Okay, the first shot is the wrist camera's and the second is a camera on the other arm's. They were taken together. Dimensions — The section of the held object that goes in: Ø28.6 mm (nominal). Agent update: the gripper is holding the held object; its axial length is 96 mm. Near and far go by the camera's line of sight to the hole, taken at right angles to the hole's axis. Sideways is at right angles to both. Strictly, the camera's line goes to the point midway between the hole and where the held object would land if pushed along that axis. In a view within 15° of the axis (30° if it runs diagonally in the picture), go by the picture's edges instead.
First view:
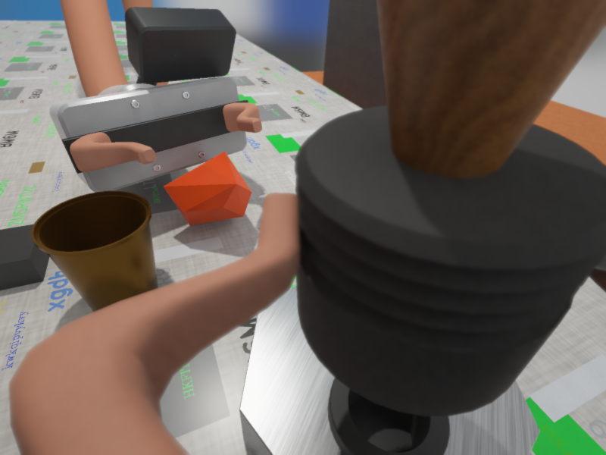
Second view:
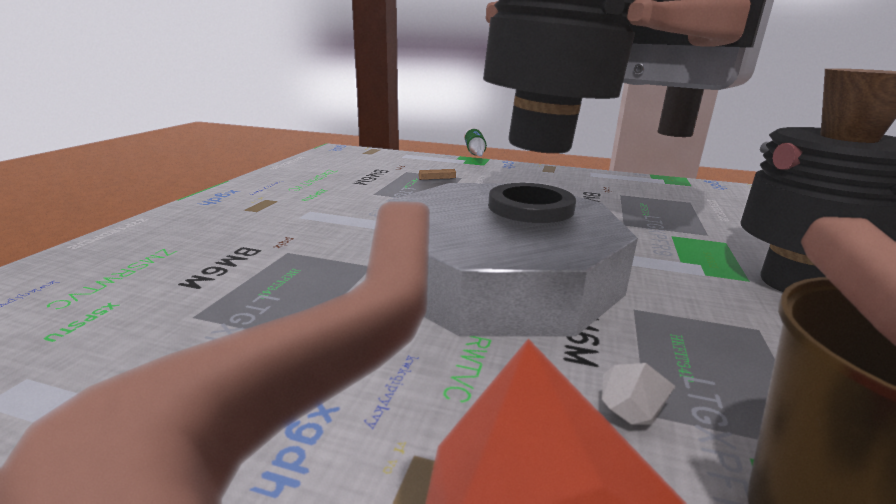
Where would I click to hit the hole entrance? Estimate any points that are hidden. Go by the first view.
[388, 405]

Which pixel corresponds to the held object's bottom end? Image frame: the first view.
[390, 352]

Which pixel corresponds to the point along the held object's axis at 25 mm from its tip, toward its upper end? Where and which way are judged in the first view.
[403, 303]

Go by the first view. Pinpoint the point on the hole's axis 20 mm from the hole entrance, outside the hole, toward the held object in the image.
[401, 376]

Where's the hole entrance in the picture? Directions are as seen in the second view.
[532, 194]

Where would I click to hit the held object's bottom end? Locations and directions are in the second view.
[539, 145]

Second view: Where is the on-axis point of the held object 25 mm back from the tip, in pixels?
[549, 87]

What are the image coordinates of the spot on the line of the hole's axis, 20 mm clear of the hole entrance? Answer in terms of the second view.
[536, 153]

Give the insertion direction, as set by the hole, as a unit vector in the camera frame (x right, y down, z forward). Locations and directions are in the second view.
[-0.03, 0.91, 0.42]

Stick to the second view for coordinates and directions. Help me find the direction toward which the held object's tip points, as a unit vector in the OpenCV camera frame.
[-0.10, 0.89, 0.44]

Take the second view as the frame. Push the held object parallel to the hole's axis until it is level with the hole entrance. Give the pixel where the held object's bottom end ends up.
[533, 198]

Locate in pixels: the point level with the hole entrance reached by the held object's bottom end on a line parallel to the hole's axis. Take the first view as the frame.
[375, 391]

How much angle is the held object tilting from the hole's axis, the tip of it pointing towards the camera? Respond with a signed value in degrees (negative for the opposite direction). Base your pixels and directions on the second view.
-1

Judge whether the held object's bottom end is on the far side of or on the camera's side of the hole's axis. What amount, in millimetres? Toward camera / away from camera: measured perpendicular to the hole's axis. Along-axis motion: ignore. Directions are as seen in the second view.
6.1 mm to the camera's side

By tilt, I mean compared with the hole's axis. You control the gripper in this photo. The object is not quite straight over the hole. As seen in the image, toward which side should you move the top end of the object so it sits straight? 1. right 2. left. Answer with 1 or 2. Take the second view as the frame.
2

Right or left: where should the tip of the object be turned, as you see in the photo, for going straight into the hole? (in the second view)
right

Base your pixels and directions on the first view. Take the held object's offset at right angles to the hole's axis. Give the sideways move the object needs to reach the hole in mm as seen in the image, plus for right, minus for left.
+5.7 mm

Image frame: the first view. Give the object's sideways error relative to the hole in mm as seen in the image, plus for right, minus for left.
-5.7 mm

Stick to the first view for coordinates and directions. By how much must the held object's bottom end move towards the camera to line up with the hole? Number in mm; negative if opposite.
2.3

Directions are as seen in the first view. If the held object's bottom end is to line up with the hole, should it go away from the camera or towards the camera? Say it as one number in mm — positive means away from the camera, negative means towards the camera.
-2.3

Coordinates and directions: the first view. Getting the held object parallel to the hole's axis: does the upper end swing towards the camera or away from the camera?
Away

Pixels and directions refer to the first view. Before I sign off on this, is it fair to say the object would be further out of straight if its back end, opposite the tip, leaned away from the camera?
No
